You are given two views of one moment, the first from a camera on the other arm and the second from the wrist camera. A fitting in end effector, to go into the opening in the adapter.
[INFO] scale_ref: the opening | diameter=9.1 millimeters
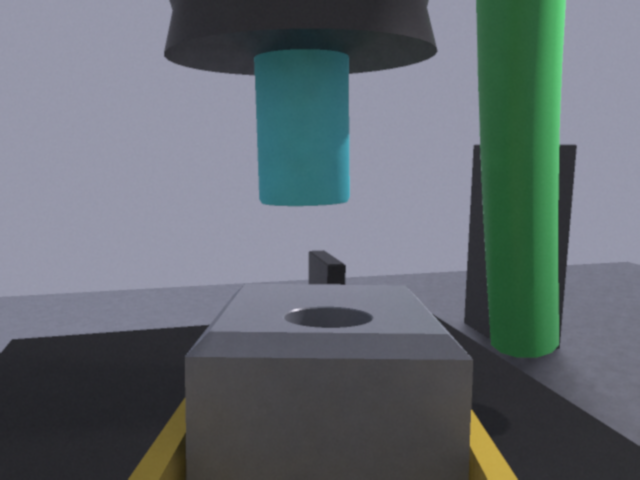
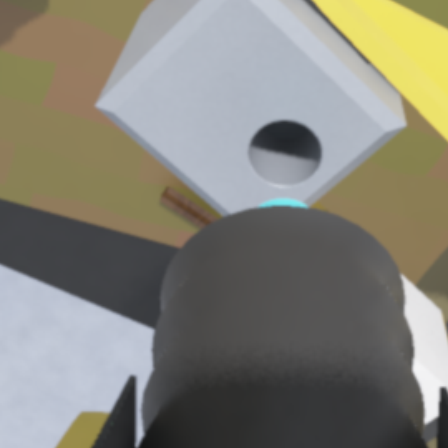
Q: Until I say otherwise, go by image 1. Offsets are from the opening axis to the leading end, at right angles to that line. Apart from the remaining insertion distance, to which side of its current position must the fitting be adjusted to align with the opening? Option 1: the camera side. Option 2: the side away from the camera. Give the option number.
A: 2

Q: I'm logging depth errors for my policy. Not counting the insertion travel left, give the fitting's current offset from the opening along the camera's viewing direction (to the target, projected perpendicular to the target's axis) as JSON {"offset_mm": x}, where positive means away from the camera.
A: {"offset_mm": -2.5}

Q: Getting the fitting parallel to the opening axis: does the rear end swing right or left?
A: right

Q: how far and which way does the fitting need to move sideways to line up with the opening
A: 2.5 mm right

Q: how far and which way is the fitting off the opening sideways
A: 2.5 mm left

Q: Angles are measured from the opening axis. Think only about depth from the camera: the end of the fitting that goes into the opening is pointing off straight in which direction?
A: Away from the camera

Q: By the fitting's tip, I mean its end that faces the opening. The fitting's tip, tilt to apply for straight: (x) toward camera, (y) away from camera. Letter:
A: x
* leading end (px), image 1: [304, 202]
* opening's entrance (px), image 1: [327, 316]
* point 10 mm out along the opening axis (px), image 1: [329, 220]
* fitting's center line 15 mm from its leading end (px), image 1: [301, 40]
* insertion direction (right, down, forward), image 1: [-0.01, 0.99, 0.10]
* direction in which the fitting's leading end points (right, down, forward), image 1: [0.02, 0.99, 0.16]
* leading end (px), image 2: [282, 229]
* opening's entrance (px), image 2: [285, 154]
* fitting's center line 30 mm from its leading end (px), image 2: [282, 432]
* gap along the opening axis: 11.9 mm
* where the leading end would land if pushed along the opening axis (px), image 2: [285, 179]
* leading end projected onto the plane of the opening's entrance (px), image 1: [303, 321]
